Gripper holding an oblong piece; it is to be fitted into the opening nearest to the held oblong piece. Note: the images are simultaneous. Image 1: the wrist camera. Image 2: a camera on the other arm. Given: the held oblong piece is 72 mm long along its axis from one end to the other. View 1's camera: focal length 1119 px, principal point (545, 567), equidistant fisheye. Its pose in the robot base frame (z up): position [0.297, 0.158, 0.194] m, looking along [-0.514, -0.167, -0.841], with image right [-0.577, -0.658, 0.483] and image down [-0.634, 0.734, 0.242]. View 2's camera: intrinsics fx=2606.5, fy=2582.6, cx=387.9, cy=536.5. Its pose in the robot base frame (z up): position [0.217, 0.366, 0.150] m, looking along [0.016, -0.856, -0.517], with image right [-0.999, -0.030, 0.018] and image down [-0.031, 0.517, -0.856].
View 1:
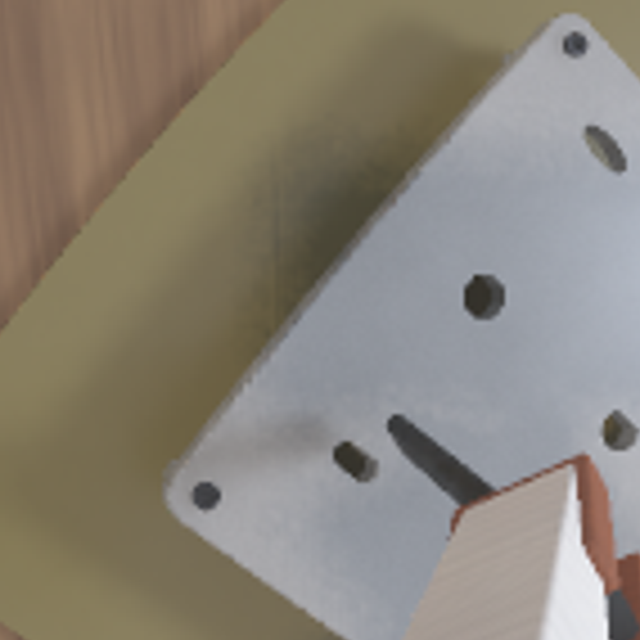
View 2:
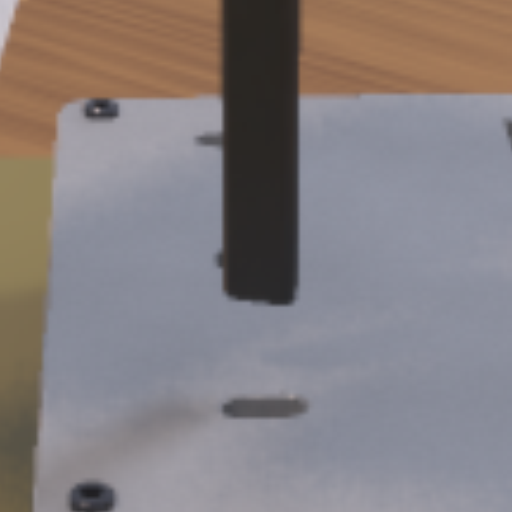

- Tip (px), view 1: (403, 435)
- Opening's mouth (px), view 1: (355, 462)
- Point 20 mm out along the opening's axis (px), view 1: (401, 484)
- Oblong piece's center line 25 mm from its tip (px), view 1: (456, 480)
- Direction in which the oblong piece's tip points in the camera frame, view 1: [-0.40, -0.35, 0.85]
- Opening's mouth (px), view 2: (263, 405)
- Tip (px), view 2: (260, 293)
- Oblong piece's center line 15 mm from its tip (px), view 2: (260, 165)
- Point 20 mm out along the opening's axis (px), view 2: (262, 223)
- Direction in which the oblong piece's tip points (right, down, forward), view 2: [-0.03, 0.78, 0.63]
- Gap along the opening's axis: 9.0 mm
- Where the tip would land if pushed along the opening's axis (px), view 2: (261, 372)
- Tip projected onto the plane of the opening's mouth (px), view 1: (382, 427)
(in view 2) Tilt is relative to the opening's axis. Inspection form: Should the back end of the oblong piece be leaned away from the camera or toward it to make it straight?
The back end should be leaned 8° away from the camera.
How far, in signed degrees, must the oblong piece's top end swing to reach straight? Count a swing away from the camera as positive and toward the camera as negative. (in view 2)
+8°
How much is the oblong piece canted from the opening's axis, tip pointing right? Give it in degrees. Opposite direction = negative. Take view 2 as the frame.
0
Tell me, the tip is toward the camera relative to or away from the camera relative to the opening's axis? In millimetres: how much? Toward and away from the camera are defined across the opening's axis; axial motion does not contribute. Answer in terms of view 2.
Away, 7.1 mm
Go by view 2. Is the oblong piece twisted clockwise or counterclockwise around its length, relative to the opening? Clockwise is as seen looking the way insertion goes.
Clockwise
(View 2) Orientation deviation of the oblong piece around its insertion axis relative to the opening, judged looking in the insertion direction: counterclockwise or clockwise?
clockwise
